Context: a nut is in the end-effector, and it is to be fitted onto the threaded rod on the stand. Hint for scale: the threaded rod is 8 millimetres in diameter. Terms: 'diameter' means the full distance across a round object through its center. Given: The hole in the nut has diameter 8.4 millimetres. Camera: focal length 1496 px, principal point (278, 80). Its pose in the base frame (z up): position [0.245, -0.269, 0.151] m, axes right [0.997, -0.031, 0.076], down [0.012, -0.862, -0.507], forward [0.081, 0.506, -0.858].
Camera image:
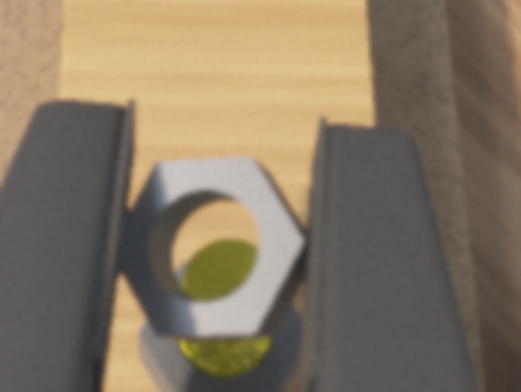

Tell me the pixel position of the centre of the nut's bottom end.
(226, 255)
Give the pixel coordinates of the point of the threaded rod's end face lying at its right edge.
(278, 286)
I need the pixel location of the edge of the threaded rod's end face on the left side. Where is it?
(183, 275)
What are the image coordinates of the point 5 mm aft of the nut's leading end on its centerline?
(209, 248)
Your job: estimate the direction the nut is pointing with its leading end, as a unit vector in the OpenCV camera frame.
[0.21, 0.22, 0.95]
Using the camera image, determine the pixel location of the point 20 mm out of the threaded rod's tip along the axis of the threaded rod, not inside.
(245, 165)
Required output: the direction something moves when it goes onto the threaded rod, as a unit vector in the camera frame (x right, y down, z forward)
[-0.08, 0.51, 0.86]
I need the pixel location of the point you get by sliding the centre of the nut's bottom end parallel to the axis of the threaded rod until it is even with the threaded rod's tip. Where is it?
(223, 276)
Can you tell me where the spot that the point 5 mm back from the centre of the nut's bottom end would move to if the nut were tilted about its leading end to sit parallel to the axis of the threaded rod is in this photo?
(229, 228)
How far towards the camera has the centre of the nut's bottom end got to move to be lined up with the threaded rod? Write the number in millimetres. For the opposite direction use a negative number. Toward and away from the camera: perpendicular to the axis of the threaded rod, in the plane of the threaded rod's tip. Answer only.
0.3
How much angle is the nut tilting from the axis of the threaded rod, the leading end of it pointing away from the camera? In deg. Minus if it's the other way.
19
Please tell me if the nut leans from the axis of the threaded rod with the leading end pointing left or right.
Right
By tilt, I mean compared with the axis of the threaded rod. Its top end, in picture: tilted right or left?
left
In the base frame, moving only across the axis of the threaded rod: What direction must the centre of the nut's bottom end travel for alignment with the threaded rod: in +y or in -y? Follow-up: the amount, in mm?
-y, 0.4 mm
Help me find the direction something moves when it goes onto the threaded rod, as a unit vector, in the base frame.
[0.00, 0.00, -1.00]
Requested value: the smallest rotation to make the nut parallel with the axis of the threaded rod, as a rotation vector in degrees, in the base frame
[-17, 17, 0]
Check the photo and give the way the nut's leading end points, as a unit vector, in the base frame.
[0.29, 0.29, -0.91]
